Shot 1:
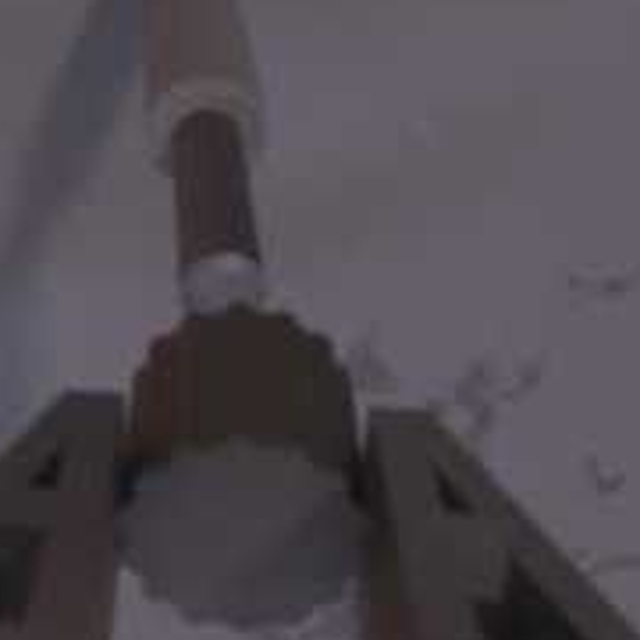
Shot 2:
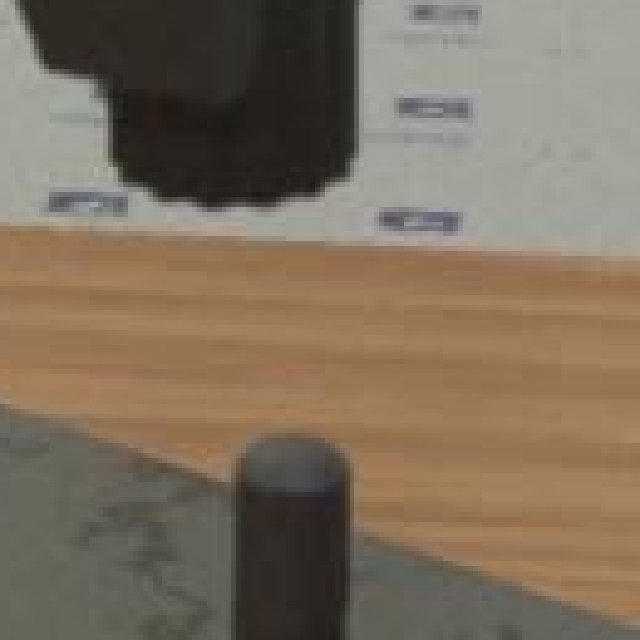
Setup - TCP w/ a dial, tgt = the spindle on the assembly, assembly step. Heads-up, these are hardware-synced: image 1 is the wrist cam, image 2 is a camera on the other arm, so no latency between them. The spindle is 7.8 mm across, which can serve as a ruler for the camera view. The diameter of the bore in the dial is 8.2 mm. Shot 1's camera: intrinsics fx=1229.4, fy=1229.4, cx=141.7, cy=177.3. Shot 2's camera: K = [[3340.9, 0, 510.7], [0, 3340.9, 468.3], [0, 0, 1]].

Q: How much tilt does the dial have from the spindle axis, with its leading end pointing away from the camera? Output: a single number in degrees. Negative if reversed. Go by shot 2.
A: 4
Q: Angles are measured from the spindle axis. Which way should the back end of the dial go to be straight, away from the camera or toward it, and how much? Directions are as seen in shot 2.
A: Away from the camera, 4 degrees.
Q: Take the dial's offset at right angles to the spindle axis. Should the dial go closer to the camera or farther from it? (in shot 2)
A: Closer
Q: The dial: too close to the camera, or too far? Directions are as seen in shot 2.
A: Too far
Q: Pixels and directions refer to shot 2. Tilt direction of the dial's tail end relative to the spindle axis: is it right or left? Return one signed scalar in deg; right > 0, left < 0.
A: -2
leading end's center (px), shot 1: (241, 395)
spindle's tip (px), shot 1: (224, 298)
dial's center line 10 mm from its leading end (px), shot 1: (241, 490)
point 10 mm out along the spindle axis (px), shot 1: (231, 365)
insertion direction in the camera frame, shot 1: [0.00, -0.46, 0.89]
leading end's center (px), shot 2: (234, 158)
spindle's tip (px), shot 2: (293, 452)
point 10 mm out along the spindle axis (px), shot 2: (296, 313)
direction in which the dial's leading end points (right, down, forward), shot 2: [-0.02, 0.87, 0.49]
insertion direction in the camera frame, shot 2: [-0.05, 0.90, 0.44]
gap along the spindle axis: 19.8 mm
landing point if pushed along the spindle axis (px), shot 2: (230, 438)
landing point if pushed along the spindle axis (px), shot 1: (224, 253)
